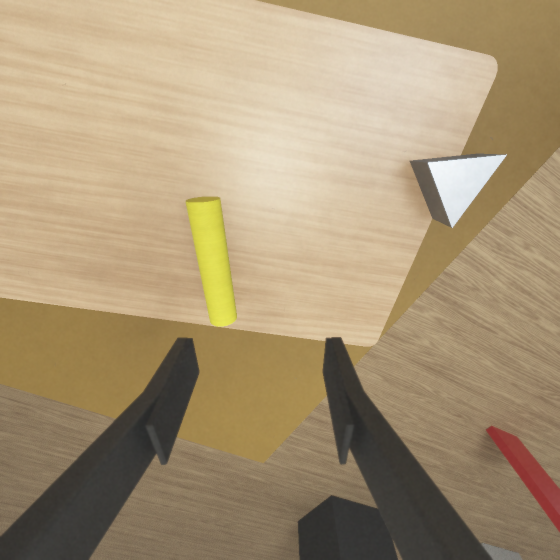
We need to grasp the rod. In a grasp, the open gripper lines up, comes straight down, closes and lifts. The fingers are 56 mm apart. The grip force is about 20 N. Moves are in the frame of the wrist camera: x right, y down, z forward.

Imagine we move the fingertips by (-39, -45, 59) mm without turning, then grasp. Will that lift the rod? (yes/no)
no

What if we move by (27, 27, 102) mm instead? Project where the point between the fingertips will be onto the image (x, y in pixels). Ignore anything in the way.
(302, 351)

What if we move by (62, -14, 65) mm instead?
(357, 307)
